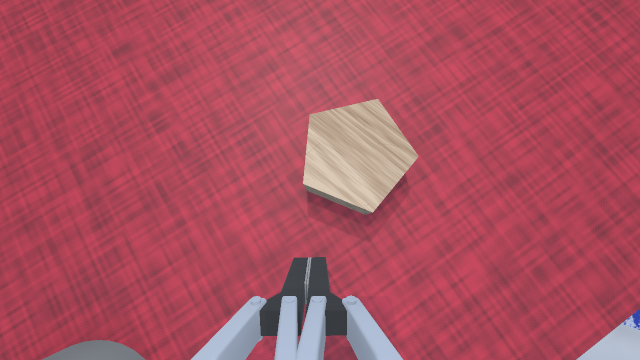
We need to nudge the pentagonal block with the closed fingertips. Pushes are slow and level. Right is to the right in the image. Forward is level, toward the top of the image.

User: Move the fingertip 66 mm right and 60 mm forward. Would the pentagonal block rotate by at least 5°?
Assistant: Yes.

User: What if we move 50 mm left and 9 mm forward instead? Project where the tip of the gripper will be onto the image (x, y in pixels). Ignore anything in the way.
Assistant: (232, 252)

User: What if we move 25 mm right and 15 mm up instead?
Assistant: (351, 270)

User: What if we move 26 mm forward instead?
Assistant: (310, 223)
